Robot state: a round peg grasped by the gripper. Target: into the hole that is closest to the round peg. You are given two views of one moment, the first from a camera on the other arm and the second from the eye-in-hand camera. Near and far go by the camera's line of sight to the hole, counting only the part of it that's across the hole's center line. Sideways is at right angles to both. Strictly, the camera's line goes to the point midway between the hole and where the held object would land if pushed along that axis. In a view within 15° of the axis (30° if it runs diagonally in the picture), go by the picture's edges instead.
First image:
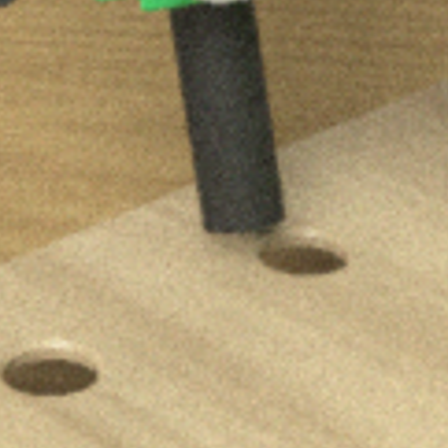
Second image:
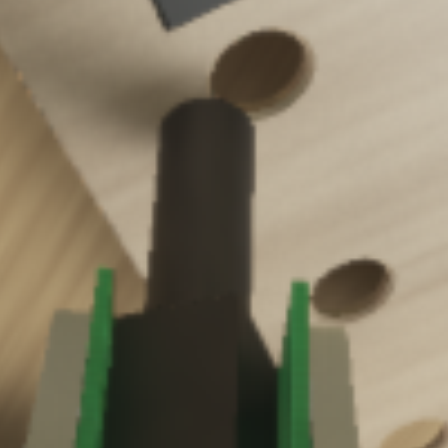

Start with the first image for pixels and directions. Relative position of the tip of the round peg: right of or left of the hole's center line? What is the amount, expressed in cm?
0.7 cm left
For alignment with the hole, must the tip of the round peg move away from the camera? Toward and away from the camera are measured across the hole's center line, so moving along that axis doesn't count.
no
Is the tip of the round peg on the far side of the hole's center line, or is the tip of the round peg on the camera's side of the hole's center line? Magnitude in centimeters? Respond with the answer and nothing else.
0.3 cm to the far side
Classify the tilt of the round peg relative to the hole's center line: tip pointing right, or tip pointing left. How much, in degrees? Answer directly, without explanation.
10° right
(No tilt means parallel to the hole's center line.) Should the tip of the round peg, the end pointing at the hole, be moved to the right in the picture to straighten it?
No
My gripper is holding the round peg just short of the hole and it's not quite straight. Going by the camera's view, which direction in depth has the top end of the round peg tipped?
Away from the camera
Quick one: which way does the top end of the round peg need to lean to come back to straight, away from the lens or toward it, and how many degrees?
Toward the lens, 15°
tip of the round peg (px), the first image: (244, 223)
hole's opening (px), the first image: (304, 251)
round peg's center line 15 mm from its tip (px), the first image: (223, 88)
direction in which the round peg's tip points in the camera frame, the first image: [0.13, 0.94, 0.33]
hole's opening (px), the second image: (261, 75)
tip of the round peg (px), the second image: (207, 133)
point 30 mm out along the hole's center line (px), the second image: (372, 300)
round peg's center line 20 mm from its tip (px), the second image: (198, 292)
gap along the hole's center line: 0.2 cm
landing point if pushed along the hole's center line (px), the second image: (202, 123)
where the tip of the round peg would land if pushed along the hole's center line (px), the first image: (244, 235)
